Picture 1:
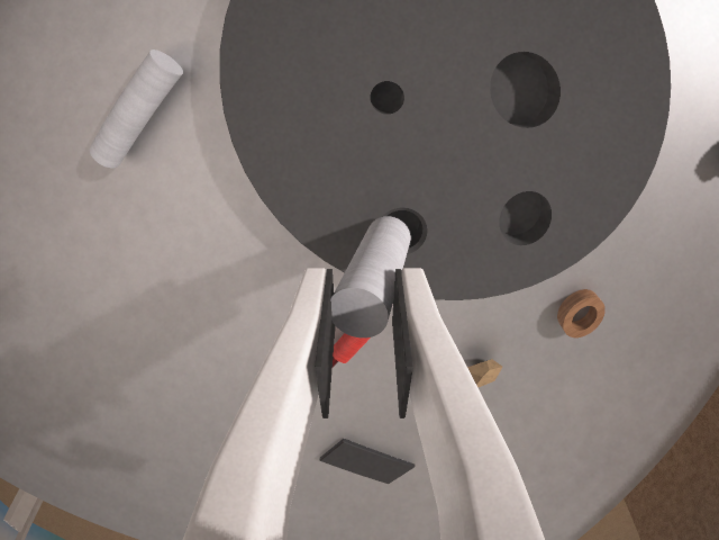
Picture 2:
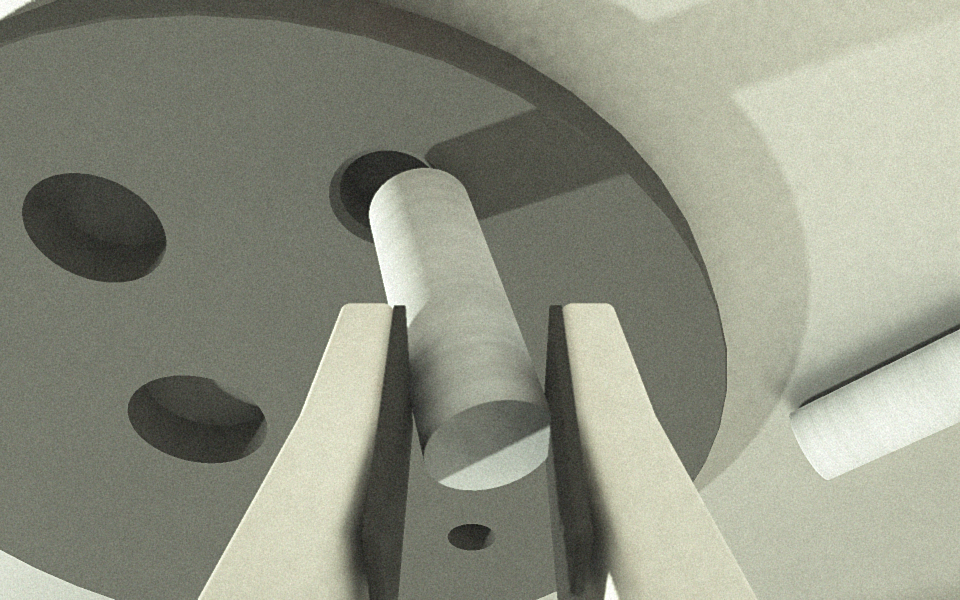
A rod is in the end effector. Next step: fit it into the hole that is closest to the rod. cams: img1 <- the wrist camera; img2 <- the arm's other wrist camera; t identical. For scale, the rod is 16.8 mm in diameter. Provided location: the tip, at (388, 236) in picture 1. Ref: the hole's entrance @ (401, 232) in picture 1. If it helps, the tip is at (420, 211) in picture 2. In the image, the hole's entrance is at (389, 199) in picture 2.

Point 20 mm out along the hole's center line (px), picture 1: (406, 255)
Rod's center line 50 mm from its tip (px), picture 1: (358, 313)
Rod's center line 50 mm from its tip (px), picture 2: (490, 444)
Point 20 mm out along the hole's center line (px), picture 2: (380, 276)
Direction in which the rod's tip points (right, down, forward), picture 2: [-0.22, -0.64, 0.73]
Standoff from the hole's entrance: 0.0039 m
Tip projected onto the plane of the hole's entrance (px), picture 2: (421, 197)
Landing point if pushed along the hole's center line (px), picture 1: (388, 232)

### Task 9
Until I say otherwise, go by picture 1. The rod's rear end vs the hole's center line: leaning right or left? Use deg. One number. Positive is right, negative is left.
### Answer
-12.6

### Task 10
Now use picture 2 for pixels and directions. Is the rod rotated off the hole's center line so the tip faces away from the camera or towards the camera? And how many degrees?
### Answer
Away, 2.6°

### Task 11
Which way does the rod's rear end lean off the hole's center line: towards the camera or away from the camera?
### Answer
Towards
